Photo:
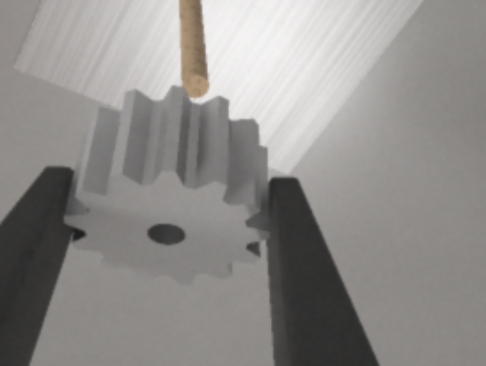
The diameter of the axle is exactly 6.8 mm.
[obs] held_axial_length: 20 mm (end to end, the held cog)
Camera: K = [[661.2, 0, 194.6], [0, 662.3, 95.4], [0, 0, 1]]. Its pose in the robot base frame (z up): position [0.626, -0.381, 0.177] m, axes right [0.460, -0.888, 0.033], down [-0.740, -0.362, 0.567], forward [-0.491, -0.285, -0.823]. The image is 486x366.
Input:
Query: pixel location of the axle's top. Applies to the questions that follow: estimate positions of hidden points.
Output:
[195, 86]

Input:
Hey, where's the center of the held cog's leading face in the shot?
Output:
[174, 151]

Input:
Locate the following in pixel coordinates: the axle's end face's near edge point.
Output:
[195, 75]

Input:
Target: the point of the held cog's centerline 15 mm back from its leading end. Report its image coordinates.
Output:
[168, 212]

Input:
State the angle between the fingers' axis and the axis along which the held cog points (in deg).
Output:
19.9°

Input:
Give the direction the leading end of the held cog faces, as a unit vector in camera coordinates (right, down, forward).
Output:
[0.06, -0.71, 0.70]

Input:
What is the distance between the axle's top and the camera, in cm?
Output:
16.3 cm

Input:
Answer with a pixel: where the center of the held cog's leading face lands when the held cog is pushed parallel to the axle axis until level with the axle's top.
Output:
[173, 70]

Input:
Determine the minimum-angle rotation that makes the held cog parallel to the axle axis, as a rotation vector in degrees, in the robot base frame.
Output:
[-1, 12, 0]

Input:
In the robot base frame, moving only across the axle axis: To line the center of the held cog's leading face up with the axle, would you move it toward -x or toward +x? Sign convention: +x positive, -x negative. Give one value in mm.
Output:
-1.9

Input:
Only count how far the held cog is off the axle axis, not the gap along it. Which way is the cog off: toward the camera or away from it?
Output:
Toward the camera, 4.9 mm.

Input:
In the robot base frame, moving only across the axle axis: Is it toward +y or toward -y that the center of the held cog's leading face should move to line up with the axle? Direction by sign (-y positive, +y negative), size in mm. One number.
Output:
6.8

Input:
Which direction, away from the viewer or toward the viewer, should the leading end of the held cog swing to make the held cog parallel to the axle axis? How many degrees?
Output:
away, 11.0°

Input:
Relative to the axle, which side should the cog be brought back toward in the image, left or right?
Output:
Right

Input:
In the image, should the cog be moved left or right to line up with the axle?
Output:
Right

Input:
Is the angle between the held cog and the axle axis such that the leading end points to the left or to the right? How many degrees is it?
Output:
right, 5.3°

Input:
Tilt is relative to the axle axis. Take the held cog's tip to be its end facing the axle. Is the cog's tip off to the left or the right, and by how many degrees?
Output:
The right, 5.3°

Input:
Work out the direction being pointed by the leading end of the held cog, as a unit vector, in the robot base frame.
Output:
[0.21, 0.01, -0.98]

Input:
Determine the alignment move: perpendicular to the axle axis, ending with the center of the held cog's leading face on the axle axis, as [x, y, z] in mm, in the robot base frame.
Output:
[-1.9, -6.8, 0.0]
